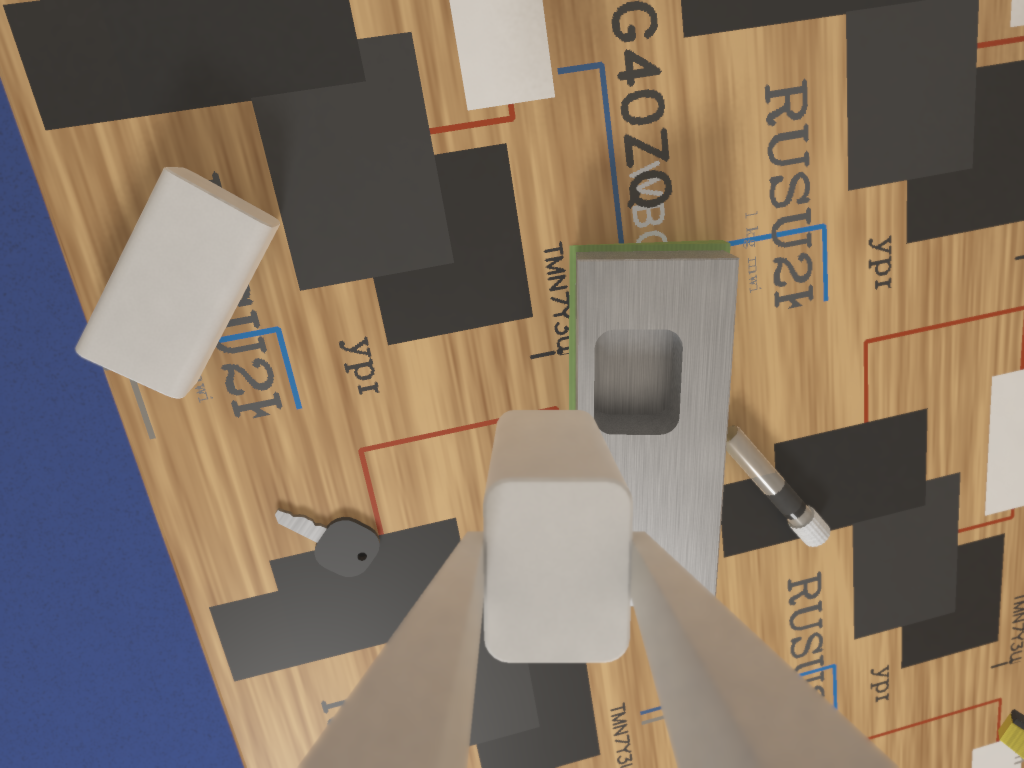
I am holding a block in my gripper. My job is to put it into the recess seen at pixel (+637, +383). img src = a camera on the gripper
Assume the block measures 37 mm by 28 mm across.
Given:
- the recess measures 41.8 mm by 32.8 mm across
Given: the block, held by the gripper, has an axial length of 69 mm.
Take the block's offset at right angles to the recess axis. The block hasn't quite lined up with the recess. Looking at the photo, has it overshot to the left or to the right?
It has overshot to the left.

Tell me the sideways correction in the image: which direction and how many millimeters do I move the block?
Right, 33.3 mm

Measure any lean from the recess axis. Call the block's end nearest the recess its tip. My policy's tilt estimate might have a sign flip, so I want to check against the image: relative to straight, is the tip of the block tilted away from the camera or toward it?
The tip is tilted away from the camera.

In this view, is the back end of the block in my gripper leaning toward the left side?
No

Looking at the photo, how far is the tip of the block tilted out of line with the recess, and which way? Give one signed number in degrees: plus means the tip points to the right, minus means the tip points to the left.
-4°

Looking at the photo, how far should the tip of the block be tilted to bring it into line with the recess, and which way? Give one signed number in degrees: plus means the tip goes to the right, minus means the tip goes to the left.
4°
